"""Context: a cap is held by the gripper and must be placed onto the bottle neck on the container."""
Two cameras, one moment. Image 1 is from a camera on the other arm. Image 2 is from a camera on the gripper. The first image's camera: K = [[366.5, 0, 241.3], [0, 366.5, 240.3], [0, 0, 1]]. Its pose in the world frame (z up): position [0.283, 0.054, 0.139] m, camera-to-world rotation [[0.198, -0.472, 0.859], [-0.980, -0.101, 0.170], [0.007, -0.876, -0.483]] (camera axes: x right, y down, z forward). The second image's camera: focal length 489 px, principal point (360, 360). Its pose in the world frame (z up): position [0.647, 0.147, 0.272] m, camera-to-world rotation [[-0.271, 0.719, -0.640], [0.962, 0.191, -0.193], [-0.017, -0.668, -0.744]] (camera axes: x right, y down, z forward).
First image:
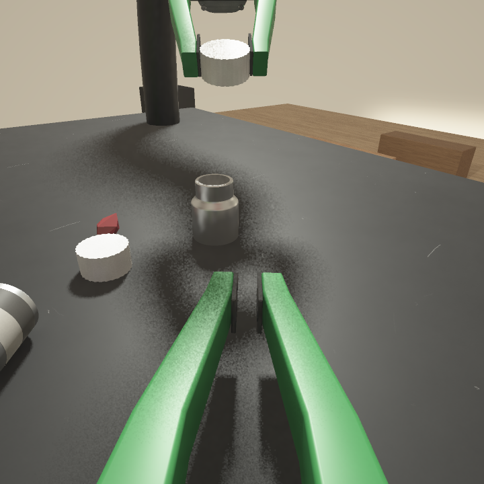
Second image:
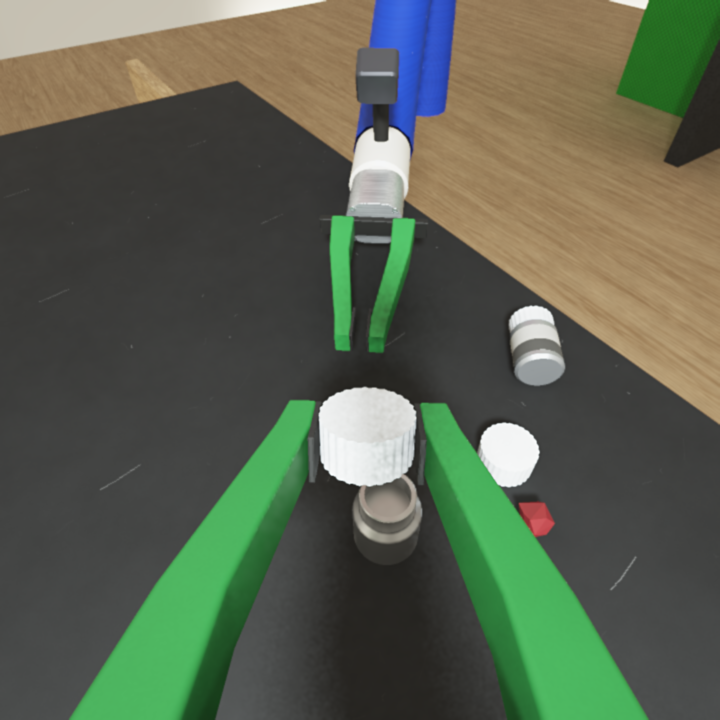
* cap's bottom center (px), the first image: (225, 75)
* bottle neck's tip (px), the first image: (214, 179)
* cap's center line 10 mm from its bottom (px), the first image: (225, 60)
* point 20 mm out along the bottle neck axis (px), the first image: (213, 153)
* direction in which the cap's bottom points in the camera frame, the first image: [-0.01, 0.66, 0.75]
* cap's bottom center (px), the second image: (366, 453)
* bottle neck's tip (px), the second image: (387, 494)
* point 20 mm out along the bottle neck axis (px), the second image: (389, 474)
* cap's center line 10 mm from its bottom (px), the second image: (367, 431)
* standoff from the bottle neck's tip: 69.8 mm
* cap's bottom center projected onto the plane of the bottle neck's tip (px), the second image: (367, 531)
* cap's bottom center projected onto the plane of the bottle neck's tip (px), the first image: (226, 171)
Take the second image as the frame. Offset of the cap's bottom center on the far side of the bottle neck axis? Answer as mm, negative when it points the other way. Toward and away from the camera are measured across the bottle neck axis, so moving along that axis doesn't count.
-19.0
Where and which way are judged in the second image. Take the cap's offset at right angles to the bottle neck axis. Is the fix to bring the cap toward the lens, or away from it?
Away from the lens, 19.0 mm.
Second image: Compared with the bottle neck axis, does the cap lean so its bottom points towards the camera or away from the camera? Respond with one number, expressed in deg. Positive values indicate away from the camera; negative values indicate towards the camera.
-20
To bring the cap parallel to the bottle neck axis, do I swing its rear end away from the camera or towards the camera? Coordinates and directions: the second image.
towards
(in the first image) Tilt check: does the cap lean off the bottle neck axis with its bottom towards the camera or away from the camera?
away
